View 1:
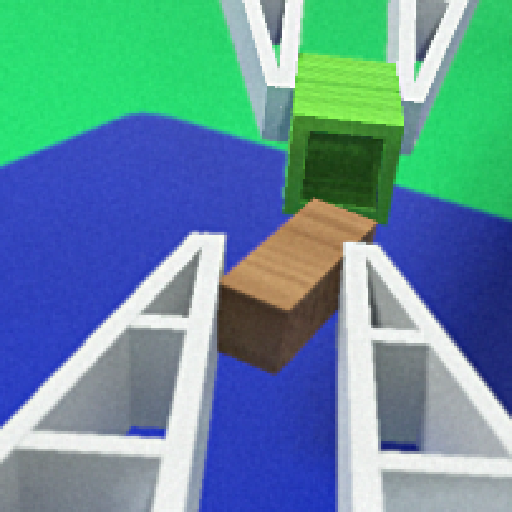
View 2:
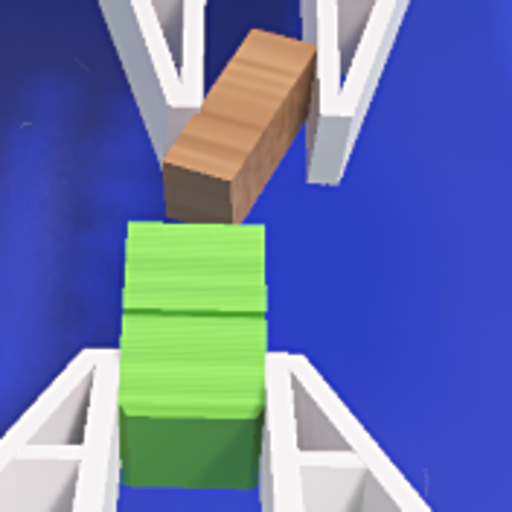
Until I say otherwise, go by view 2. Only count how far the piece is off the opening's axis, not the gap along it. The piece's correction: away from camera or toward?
Toward the camera.

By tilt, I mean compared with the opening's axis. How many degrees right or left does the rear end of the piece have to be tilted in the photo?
24° left.

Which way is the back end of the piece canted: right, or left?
It's canted right.
